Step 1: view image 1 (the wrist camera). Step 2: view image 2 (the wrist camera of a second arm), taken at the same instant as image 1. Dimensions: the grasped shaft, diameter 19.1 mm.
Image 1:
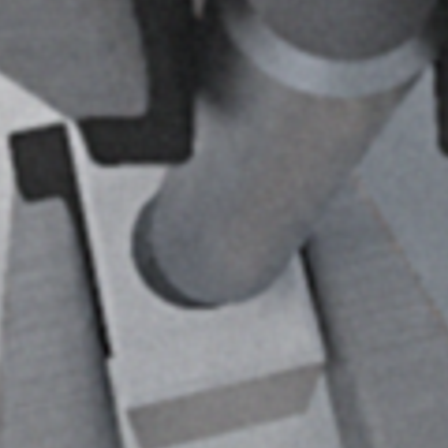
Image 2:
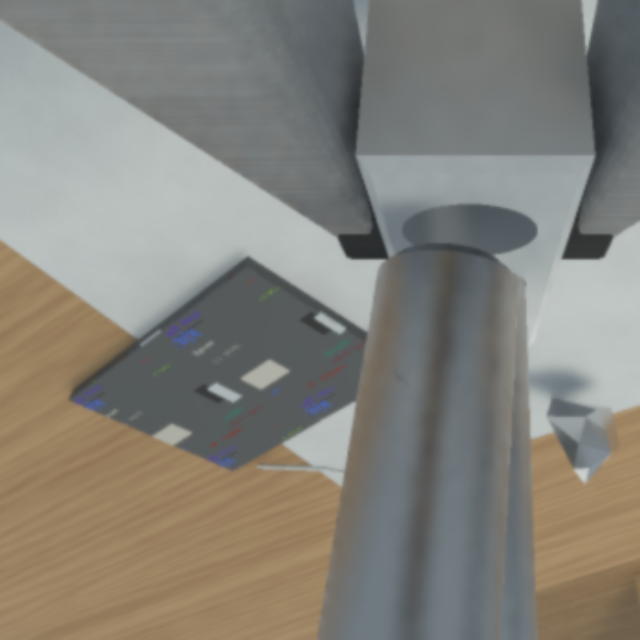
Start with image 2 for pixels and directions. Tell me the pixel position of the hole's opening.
(469, 232)
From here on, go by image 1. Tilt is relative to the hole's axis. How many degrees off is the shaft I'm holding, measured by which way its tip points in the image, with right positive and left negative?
-5°
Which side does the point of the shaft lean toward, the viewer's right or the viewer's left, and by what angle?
The viewer's left, 5°
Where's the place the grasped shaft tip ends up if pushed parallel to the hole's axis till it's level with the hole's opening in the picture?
(221, 248)
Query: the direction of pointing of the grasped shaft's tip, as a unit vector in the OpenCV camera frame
[-0.15, 0.36, 0.92]
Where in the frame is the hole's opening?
(199, 242)
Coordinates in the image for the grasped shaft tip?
(221, 237)
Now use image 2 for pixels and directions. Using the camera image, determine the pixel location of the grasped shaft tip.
(449, 267)
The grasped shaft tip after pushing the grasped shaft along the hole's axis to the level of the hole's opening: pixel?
(450, 228)
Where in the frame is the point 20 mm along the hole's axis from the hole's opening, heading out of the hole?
(469, 375)
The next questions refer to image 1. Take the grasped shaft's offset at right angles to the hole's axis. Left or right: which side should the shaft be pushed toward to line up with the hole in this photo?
left
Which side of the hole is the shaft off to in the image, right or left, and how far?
Right, 3.0 mm
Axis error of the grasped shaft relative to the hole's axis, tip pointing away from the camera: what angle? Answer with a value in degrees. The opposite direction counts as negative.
3
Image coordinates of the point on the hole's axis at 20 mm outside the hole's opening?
(197, 199)
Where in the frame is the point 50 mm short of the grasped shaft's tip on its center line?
(269, 129)
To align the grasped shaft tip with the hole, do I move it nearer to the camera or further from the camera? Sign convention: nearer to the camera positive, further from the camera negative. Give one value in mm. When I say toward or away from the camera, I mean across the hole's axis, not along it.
-1.1
